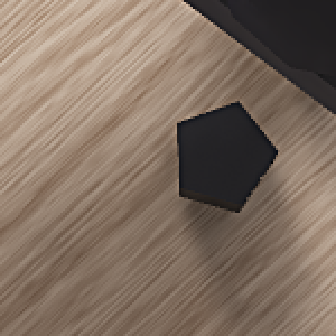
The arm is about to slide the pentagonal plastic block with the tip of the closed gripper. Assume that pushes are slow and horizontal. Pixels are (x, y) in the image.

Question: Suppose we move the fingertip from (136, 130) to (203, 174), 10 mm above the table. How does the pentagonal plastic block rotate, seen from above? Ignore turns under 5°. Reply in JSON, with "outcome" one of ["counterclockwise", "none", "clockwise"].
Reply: {"outcome": "counterclockwise"}

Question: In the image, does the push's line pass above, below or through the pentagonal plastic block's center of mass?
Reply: Below it

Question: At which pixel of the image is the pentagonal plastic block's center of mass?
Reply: (222, 159)

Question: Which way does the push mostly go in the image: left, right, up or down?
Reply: right
